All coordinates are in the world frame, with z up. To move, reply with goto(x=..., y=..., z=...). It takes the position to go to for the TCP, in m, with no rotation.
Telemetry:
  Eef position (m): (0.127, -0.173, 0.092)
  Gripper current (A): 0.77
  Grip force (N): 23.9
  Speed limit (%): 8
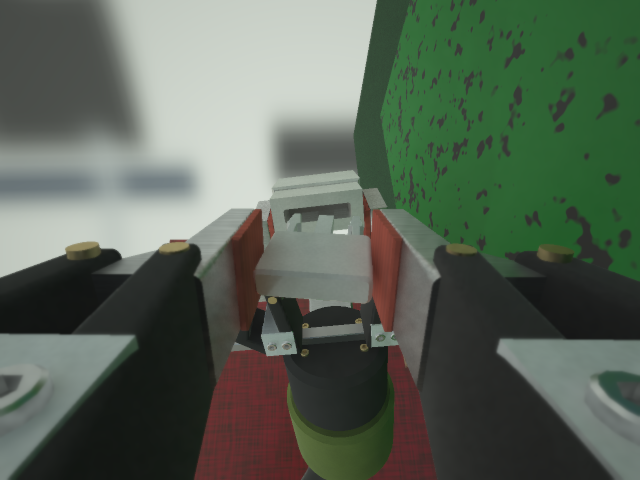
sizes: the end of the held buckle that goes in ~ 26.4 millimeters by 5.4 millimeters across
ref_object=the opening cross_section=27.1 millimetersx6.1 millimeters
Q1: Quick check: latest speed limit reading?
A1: 8%

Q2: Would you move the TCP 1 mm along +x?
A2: goto(x=0.128, y=-0.173, z=0.092)
